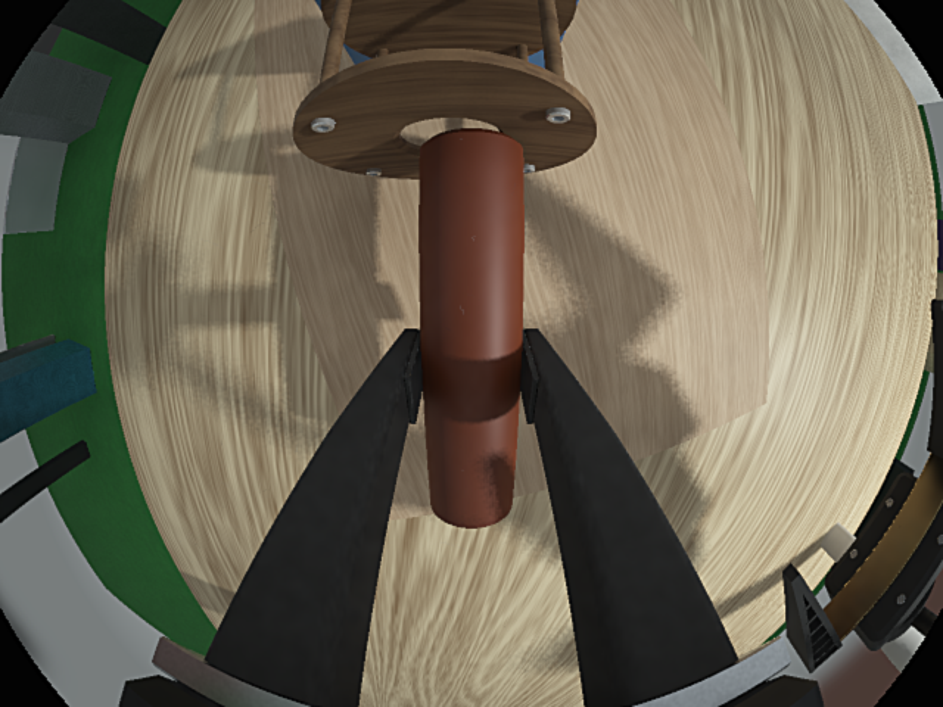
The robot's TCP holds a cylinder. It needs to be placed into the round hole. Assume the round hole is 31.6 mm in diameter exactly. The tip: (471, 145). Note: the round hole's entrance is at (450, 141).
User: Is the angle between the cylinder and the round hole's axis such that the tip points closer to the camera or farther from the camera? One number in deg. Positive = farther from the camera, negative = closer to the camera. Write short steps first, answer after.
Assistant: If it were straight, the cylinder would be seen about 68° from end-on
It's seen about 68° from end-on
Its rear end leans 68 - 68 = 0°
Final answer: 0
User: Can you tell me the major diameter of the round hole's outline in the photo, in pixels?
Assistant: 101 px
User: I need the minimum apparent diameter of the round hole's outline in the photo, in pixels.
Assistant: 36 px
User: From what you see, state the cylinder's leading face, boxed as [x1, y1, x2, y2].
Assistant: [426, 128, 516, 158]
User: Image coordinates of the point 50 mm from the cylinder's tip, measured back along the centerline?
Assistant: (471, 303)
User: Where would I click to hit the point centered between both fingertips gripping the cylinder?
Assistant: (471, 347)
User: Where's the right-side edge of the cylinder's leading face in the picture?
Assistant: (515, 146)
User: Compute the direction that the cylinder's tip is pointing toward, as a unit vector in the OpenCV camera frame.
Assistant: [0.00, -0.97, -0.25]
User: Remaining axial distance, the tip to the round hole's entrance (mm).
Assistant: 2.4 mm
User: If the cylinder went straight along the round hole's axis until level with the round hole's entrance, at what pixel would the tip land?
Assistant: (471, 138)
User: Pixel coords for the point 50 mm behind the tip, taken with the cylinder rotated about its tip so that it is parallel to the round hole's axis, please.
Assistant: (471, 303)
